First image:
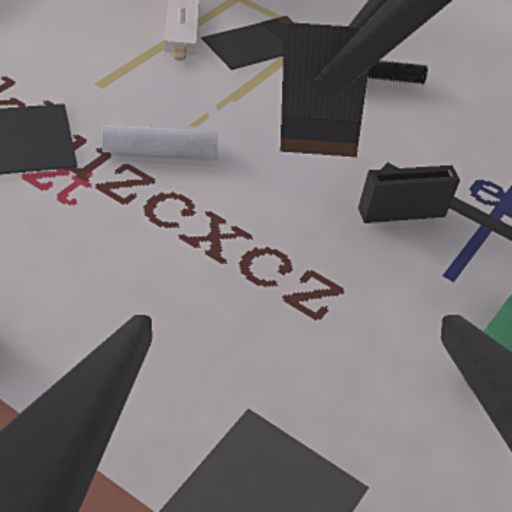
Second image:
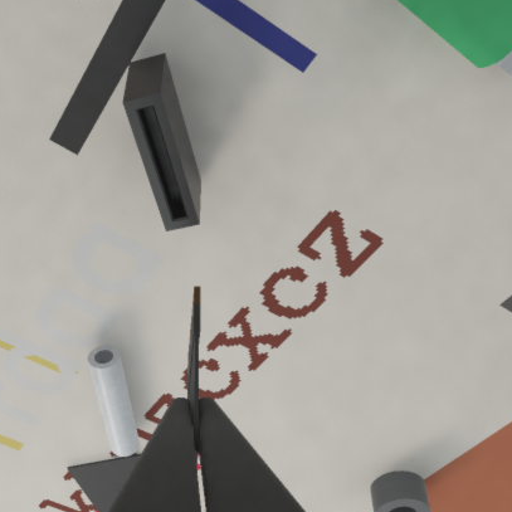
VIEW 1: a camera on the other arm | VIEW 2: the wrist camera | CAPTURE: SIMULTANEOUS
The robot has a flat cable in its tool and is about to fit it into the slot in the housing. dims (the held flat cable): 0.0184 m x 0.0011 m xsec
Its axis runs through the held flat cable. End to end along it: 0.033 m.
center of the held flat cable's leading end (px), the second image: (193, 323)
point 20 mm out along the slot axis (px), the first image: (437, 108)
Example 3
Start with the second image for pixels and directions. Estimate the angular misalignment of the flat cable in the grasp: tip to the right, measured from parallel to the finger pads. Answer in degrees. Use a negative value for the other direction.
2
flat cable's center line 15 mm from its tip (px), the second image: (193, 391)
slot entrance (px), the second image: (163, 167)
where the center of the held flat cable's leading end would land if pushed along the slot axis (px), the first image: (313, 176)
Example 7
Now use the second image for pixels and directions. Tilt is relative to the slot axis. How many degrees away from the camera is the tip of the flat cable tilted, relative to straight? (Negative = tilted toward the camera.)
-6°
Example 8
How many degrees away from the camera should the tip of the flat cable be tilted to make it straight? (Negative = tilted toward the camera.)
6°
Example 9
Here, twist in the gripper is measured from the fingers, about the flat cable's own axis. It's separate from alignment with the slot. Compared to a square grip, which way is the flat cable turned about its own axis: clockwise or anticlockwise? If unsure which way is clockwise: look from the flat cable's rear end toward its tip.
clockwise
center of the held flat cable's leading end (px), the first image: (318, 153)
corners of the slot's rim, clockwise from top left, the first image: (377, 174), (448, 169), (451, 175), (379, 180)
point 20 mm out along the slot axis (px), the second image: (155, 245)
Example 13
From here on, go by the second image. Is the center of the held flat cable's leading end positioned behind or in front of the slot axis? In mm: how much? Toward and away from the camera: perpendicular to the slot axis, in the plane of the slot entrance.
25.6 mm behind
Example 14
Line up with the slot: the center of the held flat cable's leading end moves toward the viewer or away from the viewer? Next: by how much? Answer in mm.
25.6 mm toward
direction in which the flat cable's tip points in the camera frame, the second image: [0.03, -0.82, 0.56]
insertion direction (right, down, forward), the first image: [-0.11, 0.59, 0.80]
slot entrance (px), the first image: (414, 175)
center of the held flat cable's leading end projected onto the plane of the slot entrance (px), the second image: (194, 296)
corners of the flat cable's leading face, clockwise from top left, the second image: (194, 286), (200, 286), (193, 357), (187, 357)
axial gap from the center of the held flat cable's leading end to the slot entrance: 7.3 mm
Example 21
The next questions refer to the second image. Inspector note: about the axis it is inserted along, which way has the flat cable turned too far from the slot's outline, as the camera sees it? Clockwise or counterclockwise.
clockwise
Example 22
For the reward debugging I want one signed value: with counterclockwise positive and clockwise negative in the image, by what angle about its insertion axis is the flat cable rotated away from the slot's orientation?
-18°
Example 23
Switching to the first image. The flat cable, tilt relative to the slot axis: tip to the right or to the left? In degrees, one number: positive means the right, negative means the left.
5
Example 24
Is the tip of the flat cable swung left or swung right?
It's swung right.
